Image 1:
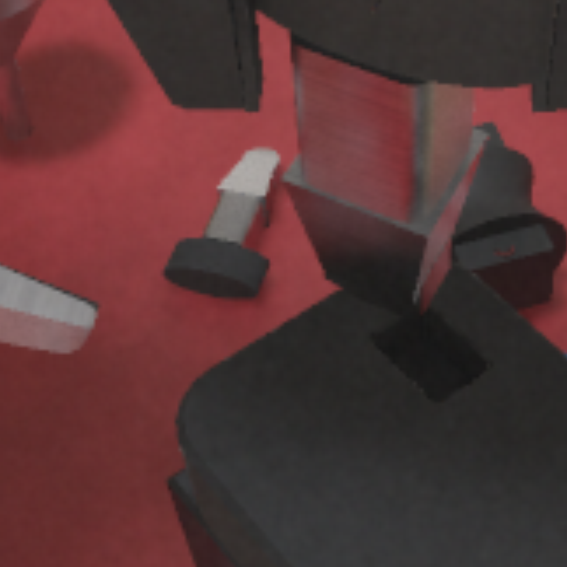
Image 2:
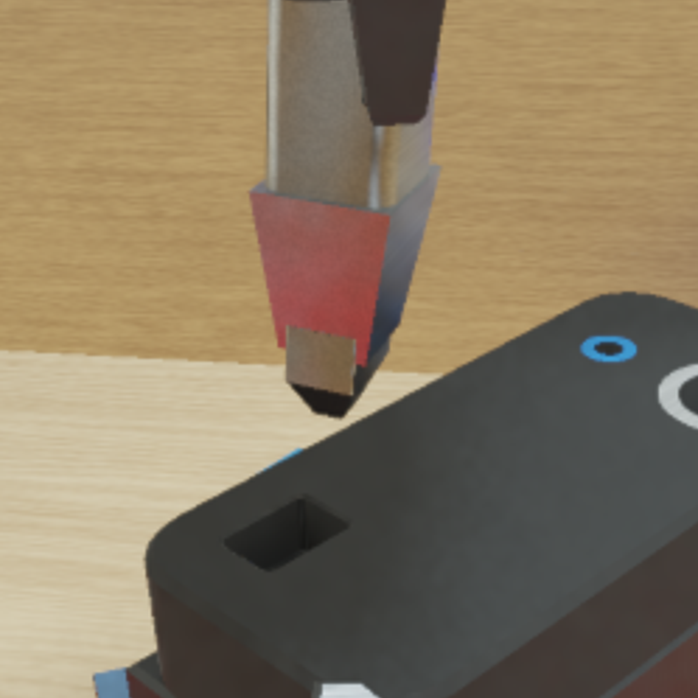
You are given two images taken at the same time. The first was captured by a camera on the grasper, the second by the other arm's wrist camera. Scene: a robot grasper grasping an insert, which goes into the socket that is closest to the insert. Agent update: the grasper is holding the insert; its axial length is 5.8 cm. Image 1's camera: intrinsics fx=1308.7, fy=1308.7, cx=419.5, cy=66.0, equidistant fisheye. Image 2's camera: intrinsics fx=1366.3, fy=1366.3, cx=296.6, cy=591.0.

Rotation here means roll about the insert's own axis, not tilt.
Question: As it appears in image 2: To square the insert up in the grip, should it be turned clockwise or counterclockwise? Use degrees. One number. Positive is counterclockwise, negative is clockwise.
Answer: +25.4
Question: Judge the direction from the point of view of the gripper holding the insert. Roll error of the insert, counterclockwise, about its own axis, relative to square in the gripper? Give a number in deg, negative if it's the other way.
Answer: -25.4
